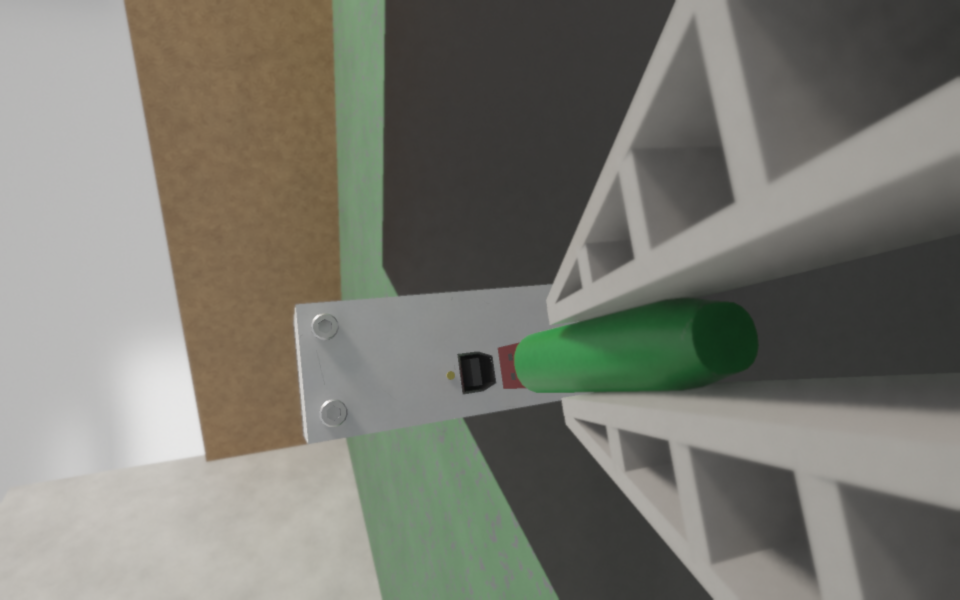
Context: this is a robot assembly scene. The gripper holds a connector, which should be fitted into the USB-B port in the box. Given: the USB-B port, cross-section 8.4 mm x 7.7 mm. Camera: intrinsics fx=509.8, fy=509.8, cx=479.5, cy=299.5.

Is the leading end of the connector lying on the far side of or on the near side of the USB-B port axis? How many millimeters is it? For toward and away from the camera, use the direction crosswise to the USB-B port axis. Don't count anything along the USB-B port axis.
Near side, 0.2 mm

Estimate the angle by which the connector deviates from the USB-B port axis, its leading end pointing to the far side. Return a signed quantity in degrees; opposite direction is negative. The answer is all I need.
0

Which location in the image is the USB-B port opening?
(477, 371)

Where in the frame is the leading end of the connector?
(516, 365)

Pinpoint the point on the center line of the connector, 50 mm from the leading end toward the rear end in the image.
(714, 338)

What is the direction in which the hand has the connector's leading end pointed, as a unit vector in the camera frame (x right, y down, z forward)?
[-0.35, 0.18, 0.92]

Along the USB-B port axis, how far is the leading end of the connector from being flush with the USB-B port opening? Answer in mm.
23.1 mm

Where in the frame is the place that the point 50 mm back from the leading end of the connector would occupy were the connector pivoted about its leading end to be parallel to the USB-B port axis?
(714, 337)

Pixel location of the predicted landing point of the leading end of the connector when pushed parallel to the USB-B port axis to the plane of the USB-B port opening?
(476, 371)
